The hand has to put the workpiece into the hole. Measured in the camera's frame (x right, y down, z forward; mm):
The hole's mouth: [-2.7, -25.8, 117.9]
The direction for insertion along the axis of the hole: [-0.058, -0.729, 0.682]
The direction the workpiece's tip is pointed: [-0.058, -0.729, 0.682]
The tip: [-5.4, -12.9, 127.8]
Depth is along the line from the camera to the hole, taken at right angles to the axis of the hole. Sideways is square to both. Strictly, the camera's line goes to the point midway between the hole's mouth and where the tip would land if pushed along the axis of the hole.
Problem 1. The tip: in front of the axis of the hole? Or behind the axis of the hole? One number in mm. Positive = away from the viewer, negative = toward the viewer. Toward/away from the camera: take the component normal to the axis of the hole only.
16.0
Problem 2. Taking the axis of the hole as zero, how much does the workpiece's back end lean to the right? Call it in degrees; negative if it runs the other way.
0
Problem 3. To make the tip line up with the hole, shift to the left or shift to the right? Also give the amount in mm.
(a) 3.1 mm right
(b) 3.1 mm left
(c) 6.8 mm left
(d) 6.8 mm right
a
